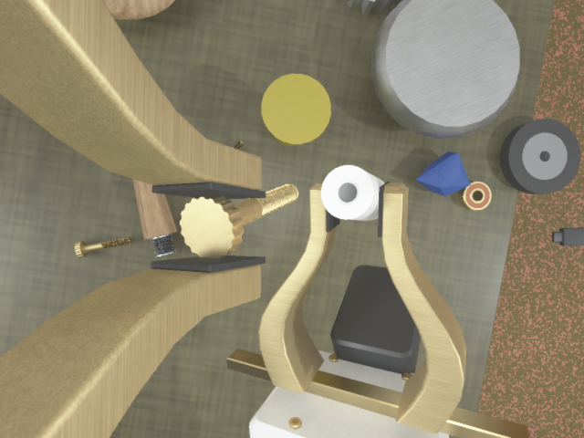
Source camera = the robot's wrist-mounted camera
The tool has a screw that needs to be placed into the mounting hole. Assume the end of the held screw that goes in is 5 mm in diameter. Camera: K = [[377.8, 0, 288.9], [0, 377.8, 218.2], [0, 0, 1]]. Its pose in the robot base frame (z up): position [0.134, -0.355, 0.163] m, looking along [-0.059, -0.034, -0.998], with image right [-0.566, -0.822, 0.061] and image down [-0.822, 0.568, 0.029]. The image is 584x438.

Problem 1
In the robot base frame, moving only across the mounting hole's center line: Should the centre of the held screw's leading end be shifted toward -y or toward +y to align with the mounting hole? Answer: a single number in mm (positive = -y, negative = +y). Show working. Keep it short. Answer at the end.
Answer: Move toward the bottom of the picture ≈ -4.1 mm, along [-0.67, 0.74, -0.07]
Move away from the viewer ≈ -6.7 mm, along [0.67, 0.56, -0.48]
y: -4.1 × 0.74 + -6.7 × 0.56 = -6.8 mm
Answer: +6.8
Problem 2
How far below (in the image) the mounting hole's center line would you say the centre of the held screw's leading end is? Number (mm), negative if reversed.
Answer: +4.1
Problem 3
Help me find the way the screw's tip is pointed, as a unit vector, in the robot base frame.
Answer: [-0.09, -0.51, -0.85]
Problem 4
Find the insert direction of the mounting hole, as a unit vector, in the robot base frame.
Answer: [-0.31, -0.37, -0.87]
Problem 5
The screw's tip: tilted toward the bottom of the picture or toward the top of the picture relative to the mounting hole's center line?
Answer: Up
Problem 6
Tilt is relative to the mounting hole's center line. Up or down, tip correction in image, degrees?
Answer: Down 15°
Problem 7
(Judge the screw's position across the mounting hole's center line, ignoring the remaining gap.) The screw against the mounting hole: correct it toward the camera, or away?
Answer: toward the camera
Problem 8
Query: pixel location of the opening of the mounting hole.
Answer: (346, 192)
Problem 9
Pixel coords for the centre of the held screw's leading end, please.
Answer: (290, 192)
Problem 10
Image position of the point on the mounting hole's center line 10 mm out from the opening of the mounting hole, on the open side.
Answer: (336, 189)
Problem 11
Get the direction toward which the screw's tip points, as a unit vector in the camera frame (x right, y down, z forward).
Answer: [0.42, -0.24, 0.87]
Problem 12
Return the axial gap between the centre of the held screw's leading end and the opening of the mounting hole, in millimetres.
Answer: 26.5 mm
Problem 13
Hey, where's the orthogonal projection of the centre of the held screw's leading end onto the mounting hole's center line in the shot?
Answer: (316, 183)
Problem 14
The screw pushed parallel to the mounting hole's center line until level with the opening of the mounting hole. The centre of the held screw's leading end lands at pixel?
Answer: (324, 199)
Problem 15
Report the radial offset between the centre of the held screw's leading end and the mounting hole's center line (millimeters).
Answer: 7.8 mm
